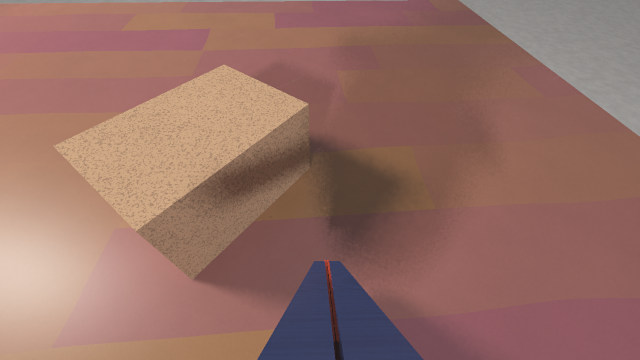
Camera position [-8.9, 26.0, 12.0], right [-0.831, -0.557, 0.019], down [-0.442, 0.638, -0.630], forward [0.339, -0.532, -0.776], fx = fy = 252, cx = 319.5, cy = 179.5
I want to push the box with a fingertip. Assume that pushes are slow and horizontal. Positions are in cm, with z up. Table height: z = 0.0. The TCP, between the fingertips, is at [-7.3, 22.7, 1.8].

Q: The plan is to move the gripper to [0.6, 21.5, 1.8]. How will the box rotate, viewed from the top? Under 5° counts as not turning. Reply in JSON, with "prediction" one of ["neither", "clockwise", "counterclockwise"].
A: {"prediction": "neither"}
